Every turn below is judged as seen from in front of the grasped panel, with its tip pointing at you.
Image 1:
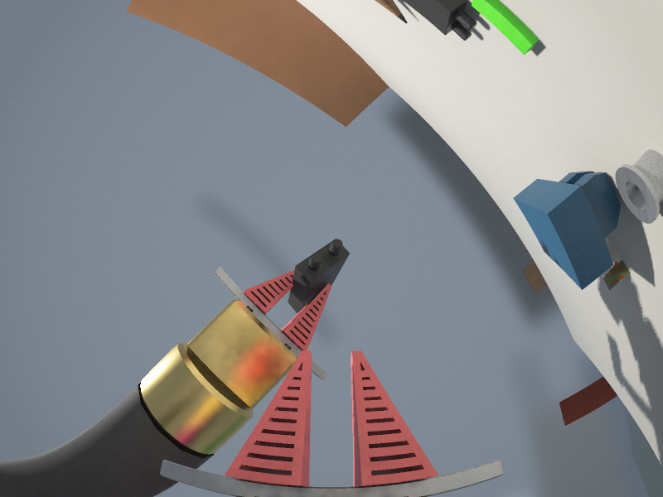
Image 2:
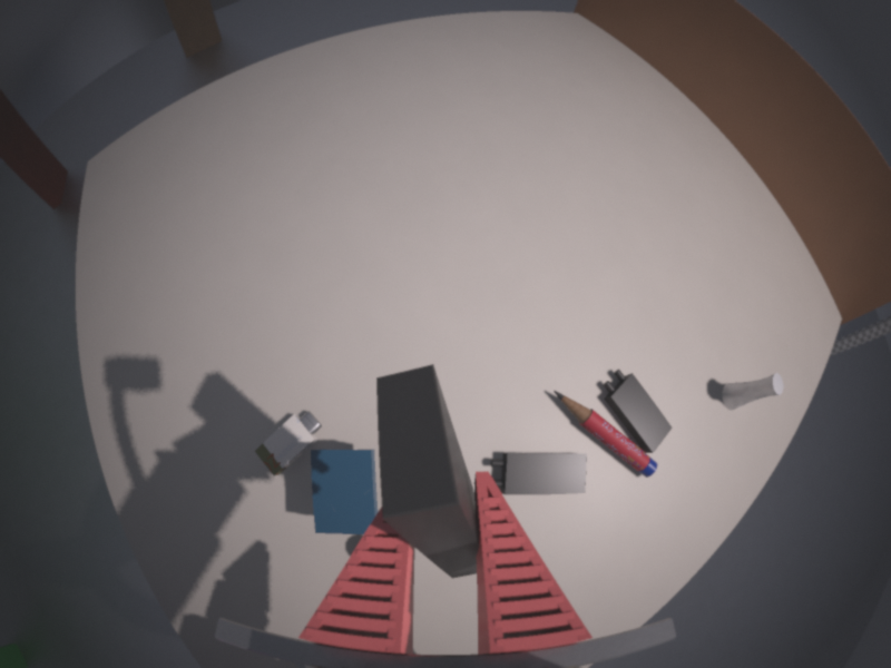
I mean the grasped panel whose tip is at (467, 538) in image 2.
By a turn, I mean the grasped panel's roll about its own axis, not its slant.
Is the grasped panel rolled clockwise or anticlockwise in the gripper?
Clockwise
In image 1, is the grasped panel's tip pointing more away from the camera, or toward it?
Toward
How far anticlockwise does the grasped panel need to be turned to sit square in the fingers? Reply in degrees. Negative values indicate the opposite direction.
9
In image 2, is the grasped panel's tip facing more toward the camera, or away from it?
Away
